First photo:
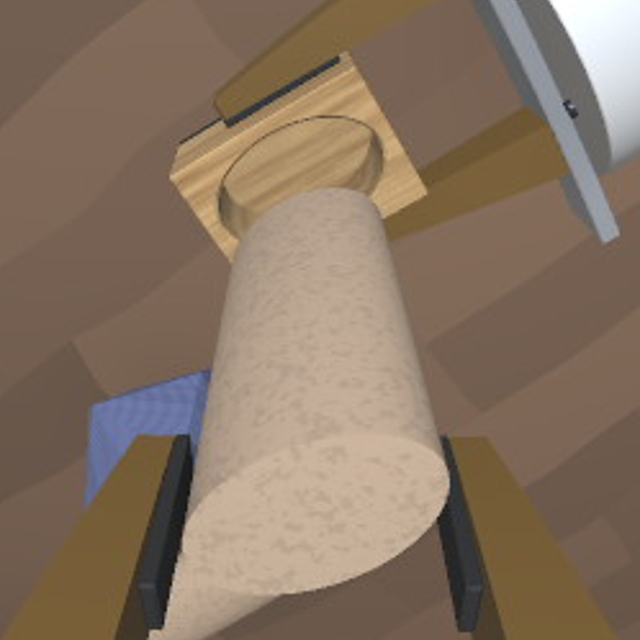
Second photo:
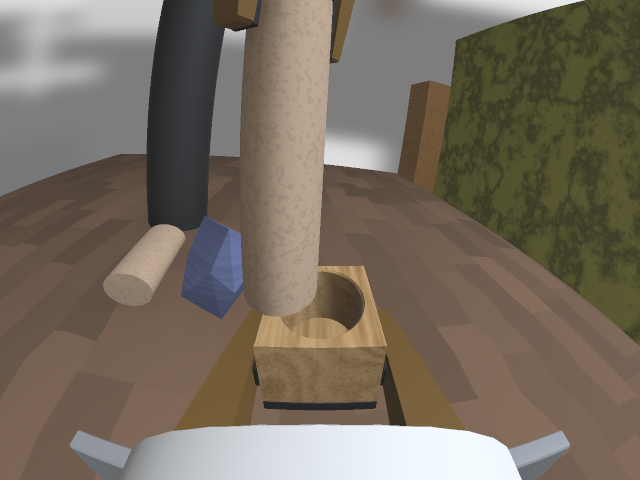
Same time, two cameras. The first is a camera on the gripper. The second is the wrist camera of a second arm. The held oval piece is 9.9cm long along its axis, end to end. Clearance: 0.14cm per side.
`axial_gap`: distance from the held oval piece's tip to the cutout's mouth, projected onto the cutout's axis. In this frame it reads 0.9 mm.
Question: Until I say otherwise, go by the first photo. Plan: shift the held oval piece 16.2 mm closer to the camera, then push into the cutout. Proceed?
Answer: No. Tilt the held oval piece's rear end 2° right and 2° farther from the camera, pivoting on its tip. Then make that move, and guide it straight in.

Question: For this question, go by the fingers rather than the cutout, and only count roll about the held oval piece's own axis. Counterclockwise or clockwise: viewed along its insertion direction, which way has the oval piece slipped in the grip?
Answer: It has slipped counterclockwise in the grip.

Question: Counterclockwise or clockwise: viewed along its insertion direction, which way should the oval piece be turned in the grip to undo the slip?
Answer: It should be turned clockwise in the grip.
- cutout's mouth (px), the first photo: (300, 185)
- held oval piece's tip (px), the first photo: (306, 246)
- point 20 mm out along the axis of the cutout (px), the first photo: (304, 217)
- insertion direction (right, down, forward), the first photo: [-0.06, -0.44, 0.90]
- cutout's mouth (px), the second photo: (320, 297)
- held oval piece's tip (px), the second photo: (280, 285)
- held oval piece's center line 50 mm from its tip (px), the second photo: (283, 146)
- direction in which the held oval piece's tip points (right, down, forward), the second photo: [-0.05, 0.94, 0.34]
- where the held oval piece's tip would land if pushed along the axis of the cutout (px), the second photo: (280, 287)
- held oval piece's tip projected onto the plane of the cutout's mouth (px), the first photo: (306, 245)

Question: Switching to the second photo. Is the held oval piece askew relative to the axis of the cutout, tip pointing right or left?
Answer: left

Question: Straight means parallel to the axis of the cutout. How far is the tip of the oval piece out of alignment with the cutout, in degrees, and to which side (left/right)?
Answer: 3 degrees, left
